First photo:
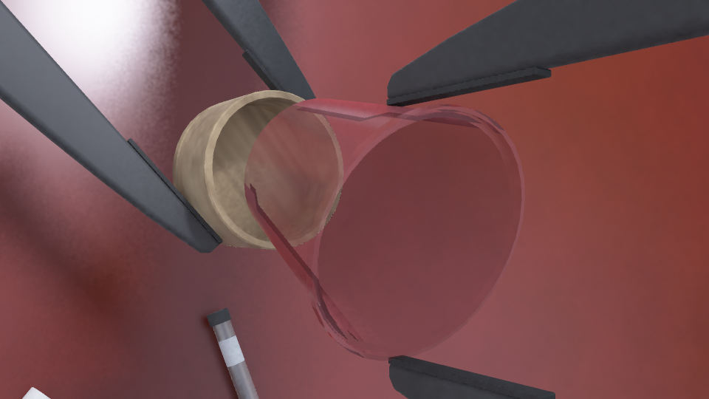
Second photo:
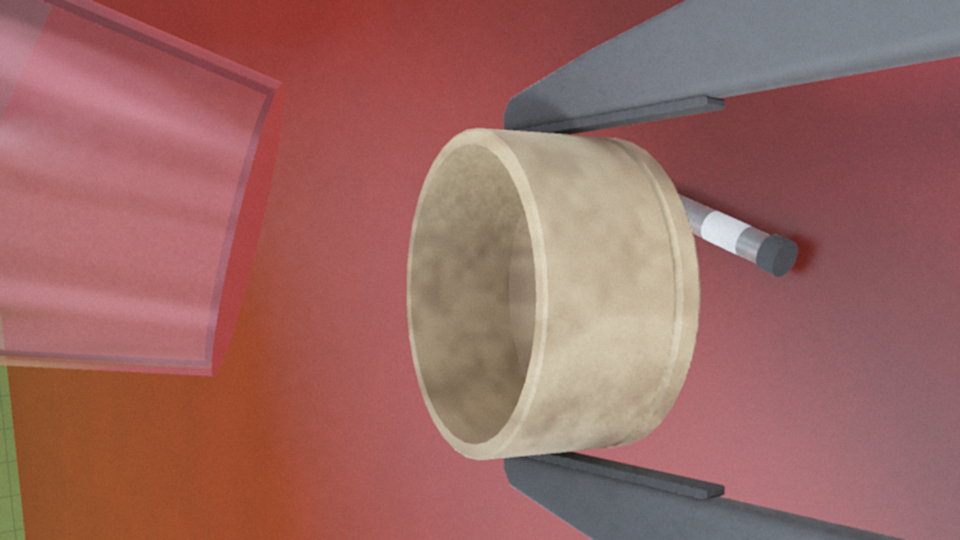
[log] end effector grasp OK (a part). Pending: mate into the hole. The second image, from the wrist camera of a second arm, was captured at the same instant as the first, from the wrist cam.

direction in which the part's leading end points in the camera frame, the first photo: [-0.56, -0.33, 0.76]
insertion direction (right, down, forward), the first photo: [-0.60, 0.02, 0.80]
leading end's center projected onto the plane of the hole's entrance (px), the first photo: [253, 178]
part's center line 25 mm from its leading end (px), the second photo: [38, 180]
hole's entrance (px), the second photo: [464, 293]
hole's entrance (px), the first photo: [279, 169]
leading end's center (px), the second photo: [250, 229]
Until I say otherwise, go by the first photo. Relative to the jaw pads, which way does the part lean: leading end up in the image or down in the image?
up
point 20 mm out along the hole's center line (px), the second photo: [325, 295]
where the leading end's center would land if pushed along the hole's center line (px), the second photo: [474, 233]
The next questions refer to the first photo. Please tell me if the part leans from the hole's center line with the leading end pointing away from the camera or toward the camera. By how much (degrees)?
away, 3°
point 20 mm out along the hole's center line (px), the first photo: [318, 165]
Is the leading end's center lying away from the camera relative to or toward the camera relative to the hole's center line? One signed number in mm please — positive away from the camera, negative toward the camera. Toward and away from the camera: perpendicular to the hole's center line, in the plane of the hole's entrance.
-9
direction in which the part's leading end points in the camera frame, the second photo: [0.96, 0.23, 0.16]
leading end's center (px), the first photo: [312, 172]
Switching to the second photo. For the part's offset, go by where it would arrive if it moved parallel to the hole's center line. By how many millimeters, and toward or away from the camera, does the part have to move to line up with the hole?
3 mm away from the camera.
